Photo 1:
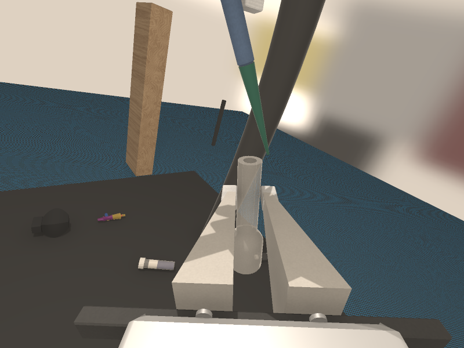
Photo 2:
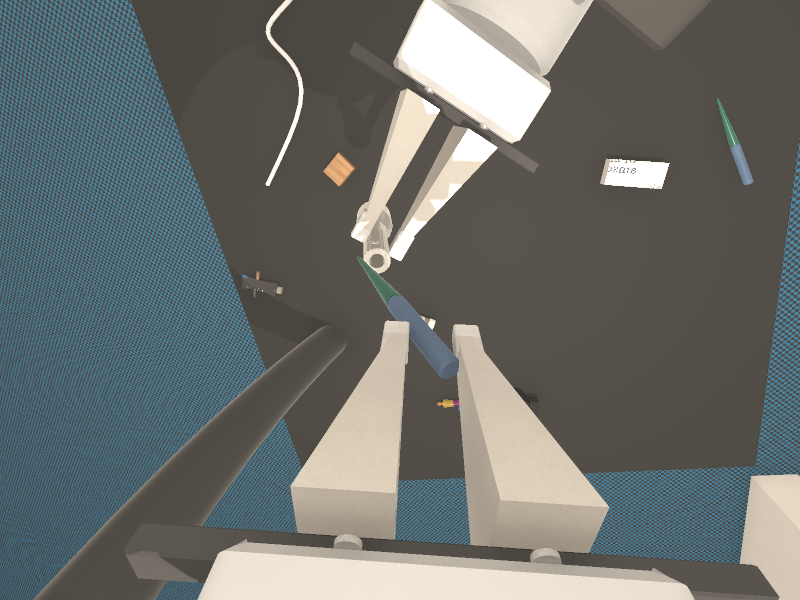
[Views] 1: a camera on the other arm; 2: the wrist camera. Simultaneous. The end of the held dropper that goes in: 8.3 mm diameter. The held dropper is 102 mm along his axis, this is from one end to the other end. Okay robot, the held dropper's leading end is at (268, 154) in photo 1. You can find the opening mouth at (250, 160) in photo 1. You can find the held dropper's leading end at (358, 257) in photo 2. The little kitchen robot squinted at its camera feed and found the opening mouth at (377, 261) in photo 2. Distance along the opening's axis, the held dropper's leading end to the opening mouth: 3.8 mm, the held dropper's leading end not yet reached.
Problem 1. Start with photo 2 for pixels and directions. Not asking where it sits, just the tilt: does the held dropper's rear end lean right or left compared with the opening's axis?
Right
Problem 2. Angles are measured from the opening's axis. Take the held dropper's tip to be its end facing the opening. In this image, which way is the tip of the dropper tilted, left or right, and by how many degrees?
Left, 19 degrees
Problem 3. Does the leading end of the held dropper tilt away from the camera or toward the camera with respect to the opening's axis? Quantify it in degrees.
Toward, 2°
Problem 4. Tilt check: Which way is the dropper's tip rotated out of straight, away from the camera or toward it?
The tip is rotated 2° toward the camera.
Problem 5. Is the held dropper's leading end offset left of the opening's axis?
Yes
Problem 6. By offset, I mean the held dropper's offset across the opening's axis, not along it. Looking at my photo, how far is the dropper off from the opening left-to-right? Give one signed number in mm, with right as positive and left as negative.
-10.6 mm
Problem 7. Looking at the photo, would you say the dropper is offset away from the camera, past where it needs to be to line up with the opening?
No
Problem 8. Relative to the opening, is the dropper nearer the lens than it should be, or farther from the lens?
Nearer
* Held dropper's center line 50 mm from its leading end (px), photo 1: (247, 71)
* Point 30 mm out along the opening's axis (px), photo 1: (252, 111)
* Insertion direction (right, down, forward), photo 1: [-0.01, 0.90, 0.44]
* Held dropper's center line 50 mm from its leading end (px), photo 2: (392, 299)
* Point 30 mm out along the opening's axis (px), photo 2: (378, 284)
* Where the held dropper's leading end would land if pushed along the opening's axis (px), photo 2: (358, 254)
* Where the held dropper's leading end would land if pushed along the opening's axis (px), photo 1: (267, 159)
